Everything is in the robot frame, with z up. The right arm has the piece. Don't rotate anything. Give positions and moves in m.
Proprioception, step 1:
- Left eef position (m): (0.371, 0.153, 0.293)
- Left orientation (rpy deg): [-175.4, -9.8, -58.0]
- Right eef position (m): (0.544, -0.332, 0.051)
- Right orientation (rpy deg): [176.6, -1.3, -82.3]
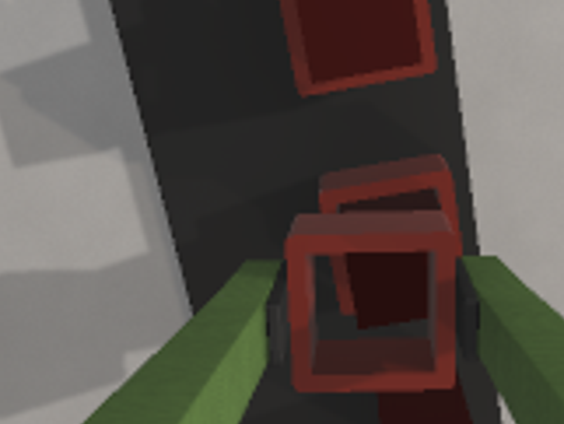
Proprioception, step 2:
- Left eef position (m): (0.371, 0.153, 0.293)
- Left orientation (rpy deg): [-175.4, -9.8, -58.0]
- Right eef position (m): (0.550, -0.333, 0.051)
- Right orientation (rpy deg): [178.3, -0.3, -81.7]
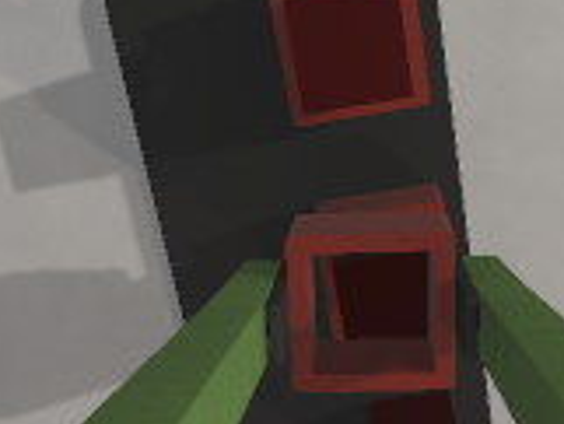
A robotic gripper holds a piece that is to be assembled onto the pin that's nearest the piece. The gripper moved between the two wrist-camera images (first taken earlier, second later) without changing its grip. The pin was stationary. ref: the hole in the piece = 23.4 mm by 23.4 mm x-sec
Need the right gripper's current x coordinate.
0.550
